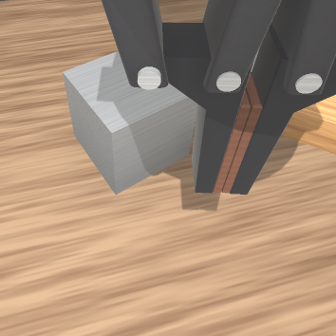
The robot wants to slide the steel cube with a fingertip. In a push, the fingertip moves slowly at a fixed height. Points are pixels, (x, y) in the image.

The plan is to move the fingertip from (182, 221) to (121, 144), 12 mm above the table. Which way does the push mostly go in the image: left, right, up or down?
up

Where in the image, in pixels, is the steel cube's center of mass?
(129, 116)

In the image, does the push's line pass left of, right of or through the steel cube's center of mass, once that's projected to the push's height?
Left of it

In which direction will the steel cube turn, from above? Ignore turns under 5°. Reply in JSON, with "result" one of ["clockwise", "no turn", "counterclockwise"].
{"result": "clockwise"}
